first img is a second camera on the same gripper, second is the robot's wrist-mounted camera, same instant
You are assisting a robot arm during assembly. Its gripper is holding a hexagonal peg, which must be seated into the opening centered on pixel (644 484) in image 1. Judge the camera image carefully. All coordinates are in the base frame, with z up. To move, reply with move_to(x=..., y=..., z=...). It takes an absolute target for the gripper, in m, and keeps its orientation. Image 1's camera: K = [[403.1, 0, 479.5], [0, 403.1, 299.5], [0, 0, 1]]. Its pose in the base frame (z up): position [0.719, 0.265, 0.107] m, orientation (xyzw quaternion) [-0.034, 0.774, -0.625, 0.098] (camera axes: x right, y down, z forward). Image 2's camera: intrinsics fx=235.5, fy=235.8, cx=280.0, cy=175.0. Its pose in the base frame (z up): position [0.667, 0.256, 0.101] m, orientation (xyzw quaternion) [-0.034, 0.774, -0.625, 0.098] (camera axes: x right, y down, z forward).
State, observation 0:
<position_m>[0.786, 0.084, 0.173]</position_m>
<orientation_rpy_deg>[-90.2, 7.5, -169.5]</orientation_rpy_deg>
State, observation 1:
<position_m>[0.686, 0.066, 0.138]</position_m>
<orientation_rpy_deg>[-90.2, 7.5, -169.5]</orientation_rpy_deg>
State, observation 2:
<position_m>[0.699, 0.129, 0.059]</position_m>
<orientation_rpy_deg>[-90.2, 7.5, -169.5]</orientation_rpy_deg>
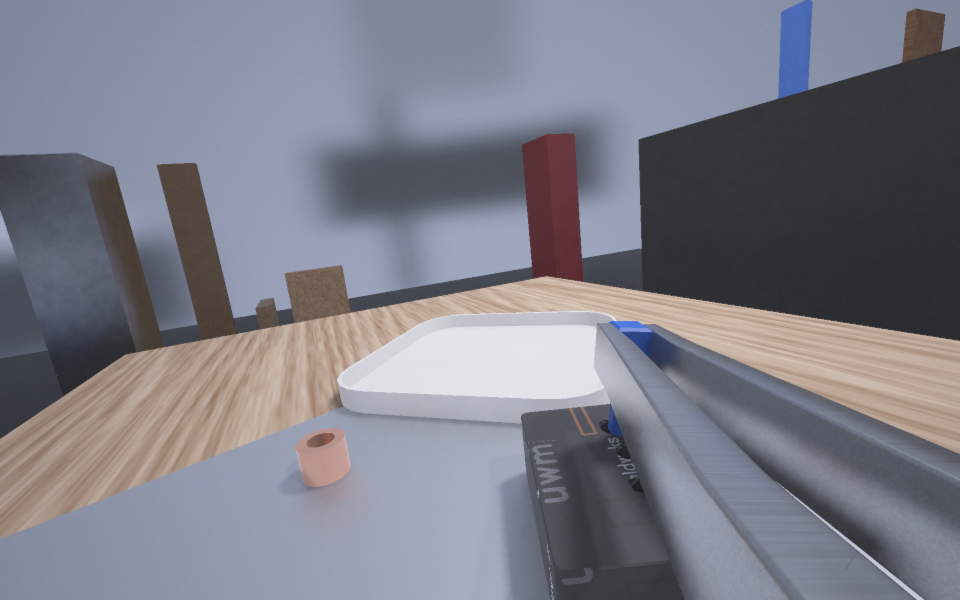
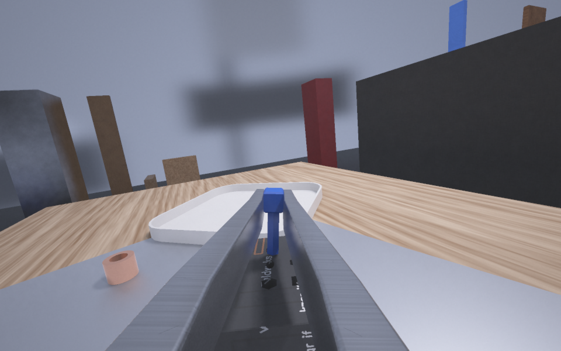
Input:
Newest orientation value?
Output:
[-90.2, 7.5, -169.5]
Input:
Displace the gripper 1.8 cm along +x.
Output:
move_to(x=0.717, y=0.129, z=0.059)
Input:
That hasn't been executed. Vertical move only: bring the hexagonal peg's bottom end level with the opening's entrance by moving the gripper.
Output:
move_to(x=0.699, y=0.129, z=0.057)
